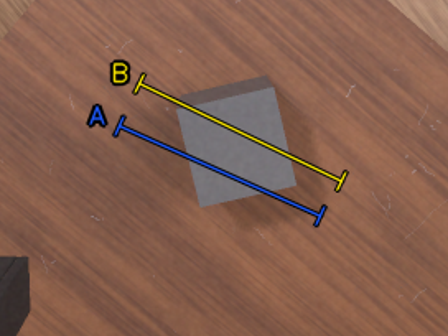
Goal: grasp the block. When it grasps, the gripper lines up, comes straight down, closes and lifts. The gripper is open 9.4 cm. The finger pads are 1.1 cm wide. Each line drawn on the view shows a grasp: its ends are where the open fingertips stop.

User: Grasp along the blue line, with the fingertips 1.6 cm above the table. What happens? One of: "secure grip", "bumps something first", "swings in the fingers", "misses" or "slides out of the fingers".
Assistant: slides out of the fingers
